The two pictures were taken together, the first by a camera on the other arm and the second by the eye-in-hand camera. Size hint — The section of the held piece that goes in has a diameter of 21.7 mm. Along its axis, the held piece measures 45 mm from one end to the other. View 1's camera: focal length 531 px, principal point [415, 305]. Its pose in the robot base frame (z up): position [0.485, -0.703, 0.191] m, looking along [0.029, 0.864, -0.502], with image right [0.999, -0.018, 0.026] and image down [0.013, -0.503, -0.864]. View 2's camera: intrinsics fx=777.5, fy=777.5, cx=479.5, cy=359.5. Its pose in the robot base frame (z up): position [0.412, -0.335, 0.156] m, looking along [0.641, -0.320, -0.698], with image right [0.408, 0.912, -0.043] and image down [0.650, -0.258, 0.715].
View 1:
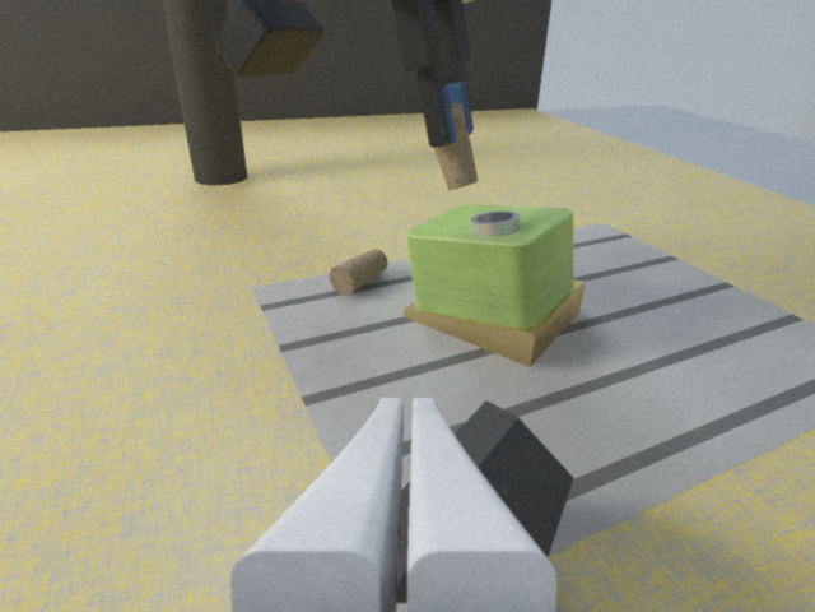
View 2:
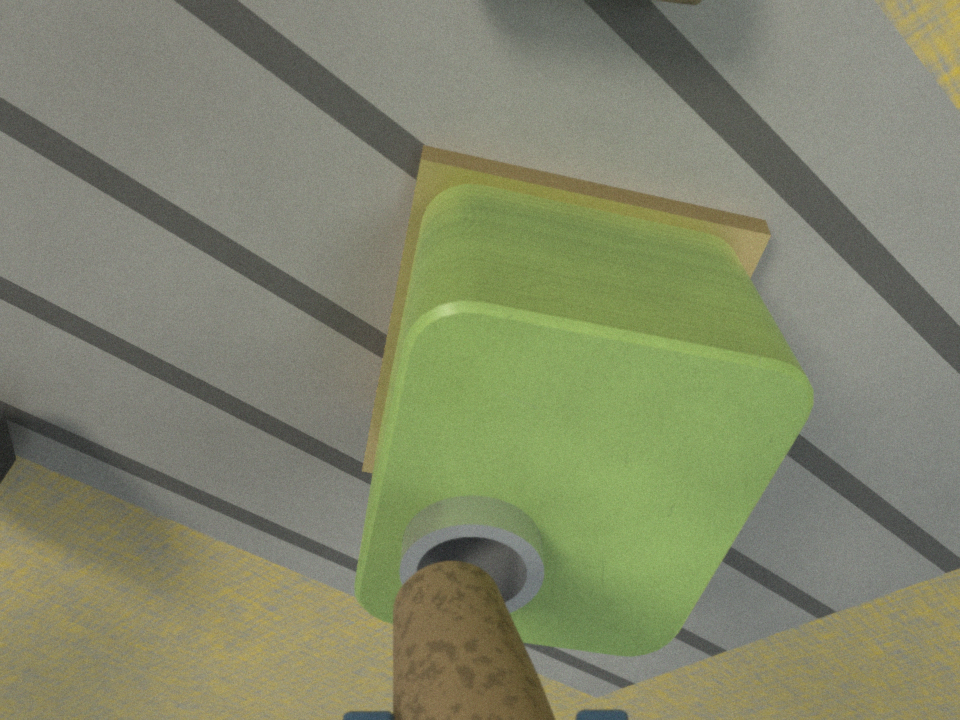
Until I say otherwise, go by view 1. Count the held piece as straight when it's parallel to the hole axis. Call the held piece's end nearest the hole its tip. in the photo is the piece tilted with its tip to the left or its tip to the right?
right

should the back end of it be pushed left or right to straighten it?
right

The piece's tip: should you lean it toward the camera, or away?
away

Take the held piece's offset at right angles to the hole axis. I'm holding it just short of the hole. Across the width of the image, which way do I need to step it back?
To the right.

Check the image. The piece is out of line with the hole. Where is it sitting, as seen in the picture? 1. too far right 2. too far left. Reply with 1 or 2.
2

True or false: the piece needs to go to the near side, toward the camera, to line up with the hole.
True

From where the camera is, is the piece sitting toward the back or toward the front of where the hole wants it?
back
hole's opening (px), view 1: [494, 217]
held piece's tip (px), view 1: [463, 186]
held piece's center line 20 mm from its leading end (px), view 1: [454, 152]
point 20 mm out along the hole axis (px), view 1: [492, 184]
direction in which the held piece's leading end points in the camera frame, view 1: [0.28, 0.95, 0.13]
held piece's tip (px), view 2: [447, 607]
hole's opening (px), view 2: [471, 574]
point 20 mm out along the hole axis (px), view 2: [470, 662]
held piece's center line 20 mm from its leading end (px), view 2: [466, 693]
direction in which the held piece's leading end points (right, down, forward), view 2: [-0.18, -0.34, 0.92]
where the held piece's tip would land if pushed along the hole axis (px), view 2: [451, 517]
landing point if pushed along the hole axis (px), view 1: [466, 219]
